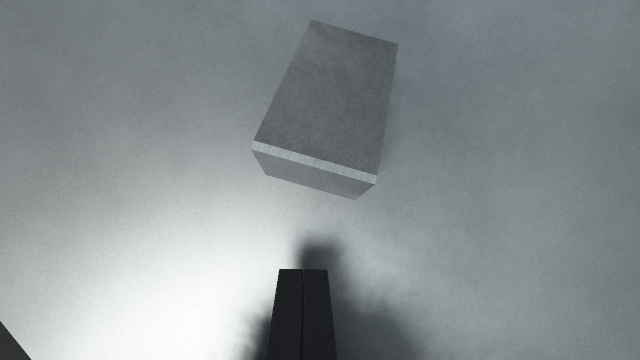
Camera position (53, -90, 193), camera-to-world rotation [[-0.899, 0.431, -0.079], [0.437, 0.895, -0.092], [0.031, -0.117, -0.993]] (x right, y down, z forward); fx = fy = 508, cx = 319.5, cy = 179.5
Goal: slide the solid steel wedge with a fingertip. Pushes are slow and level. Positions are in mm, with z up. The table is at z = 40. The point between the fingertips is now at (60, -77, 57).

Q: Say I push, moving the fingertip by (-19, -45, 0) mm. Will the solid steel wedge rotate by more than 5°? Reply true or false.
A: true

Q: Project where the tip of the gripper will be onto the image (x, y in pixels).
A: (294, 114)
